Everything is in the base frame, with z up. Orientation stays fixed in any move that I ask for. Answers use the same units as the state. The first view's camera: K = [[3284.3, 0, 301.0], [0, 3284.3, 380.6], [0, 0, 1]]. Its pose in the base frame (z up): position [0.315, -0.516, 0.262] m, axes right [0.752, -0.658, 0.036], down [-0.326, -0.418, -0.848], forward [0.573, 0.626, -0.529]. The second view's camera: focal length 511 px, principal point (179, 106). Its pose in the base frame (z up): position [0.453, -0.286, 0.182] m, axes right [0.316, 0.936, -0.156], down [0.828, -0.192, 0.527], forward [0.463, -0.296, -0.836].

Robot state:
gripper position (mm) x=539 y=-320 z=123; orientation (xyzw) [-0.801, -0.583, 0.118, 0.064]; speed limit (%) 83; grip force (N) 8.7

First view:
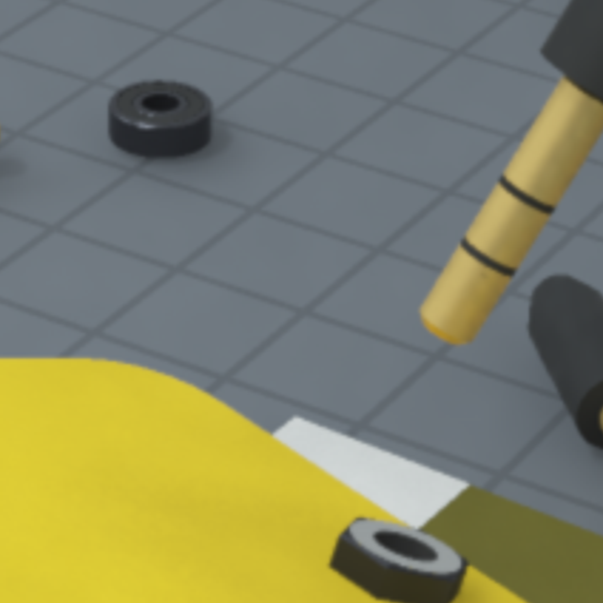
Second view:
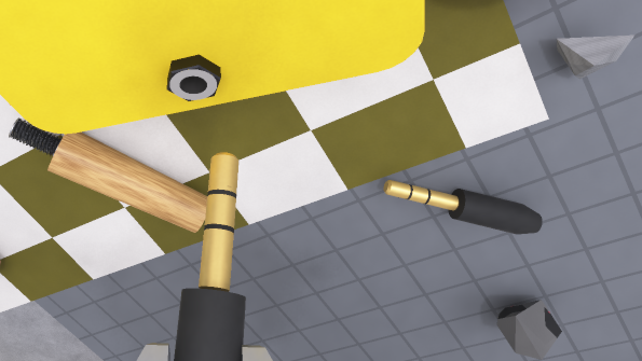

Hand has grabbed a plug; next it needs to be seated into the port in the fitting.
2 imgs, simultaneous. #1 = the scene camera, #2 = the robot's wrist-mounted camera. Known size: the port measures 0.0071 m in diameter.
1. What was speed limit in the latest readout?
83%

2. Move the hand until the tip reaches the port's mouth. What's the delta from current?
x=-10 y=-7 z=-18
